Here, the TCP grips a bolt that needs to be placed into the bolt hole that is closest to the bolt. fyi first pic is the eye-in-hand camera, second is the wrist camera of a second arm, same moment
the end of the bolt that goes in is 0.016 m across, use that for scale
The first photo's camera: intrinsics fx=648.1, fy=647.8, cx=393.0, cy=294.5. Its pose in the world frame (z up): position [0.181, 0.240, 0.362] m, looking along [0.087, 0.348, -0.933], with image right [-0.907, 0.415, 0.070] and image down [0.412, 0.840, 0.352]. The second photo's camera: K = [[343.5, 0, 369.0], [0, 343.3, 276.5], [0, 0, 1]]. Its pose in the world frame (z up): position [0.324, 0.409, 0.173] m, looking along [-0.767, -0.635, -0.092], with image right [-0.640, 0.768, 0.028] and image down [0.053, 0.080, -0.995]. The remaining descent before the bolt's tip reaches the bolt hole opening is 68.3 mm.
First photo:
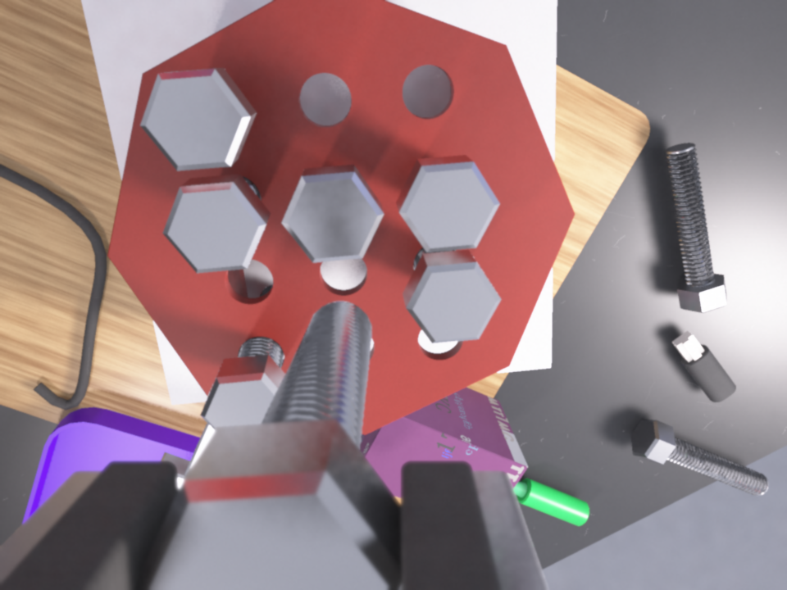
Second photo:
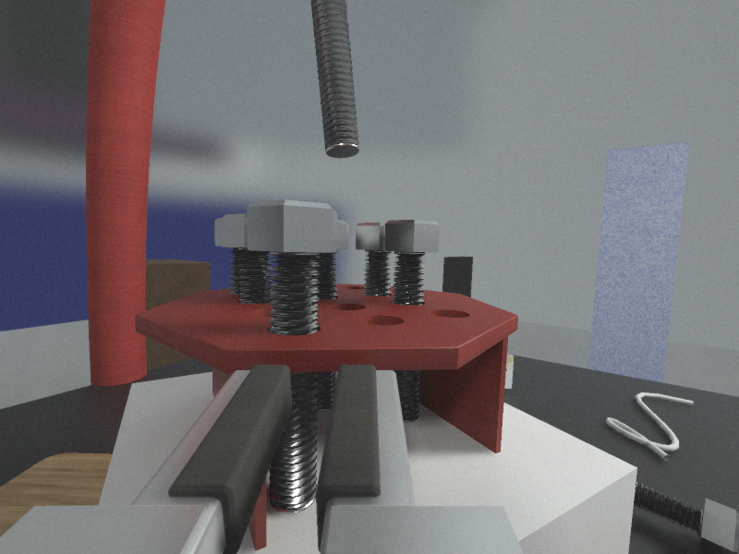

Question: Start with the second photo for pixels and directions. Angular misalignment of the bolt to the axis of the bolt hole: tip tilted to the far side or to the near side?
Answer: near side

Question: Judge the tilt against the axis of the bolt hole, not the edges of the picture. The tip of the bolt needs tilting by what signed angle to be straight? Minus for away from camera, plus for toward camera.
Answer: -5.8°

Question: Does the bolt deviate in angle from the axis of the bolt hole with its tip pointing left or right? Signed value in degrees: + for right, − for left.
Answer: 6.5

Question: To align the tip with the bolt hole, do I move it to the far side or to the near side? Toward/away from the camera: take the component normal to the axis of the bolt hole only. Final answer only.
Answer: near side

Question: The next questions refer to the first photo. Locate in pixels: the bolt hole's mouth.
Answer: [343, 273]

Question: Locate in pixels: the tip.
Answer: [340, 330]

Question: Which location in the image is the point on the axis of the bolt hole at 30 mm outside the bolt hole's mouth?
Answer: [343, 304]

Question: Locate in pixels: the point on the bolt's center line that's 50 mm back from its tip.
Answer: [318, 410]

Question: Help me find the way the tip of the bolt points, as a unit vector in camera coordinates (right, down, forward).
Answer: [0.00, -0.22, 0.97]

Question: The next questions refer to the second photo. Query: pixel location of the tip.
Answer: [342, 152]

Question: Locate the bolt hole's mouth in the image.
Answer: [347, 306]

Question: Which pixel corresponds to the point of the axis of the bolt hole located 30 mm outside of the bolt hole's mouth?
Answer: [348, 238]

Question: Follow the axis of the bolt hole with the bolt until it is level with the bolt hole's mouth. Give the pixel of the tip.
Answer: [339, 303]

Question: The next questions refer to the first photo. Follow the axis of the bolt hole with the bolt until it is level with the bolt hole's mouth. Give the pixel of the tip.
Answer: [342, 251]

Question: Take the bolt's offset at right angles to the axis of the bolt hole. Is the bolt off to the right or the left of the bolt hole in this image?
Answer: The left

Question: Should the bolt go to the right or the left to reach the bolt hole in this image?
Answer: The right
